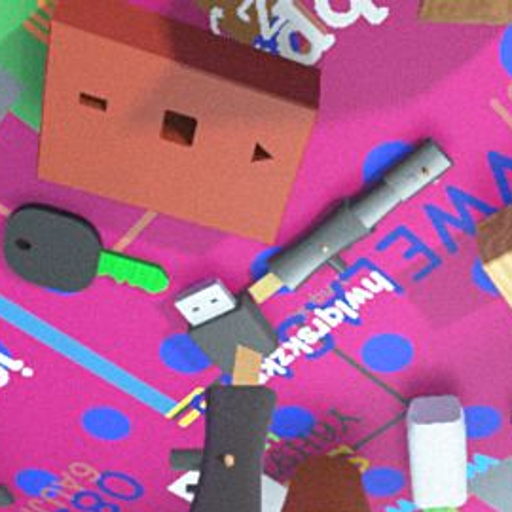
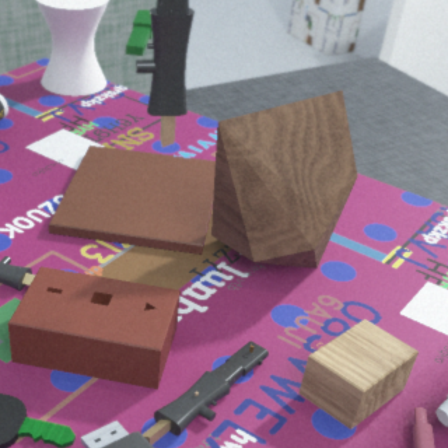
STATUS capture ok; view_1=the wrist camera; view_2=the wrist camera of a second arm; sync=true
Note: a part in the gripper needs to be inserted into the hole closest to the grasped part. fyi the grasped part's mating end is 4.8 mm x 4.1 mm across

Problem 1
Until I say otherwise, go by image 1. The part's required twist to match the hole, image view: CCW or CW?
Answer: CW
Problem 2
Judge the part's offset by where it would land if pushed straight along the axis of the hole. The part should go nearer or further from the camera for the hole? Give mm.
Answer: Nearer, 1.0 mm.
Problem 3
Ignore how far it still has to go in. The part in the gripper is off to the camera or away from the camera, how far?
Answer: Away from the camera, 1.0 mm.
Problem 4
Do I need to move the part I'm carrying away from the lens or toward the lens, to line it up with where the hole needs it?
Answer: I need to move it toward the lens.
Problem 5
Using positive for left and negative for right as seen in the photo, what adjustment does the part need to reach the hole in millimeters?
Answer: +2.0 mm
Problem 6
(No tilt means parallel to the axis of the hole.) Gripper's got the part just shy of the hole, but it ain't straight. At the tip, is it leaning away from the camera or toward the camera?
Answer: Toward
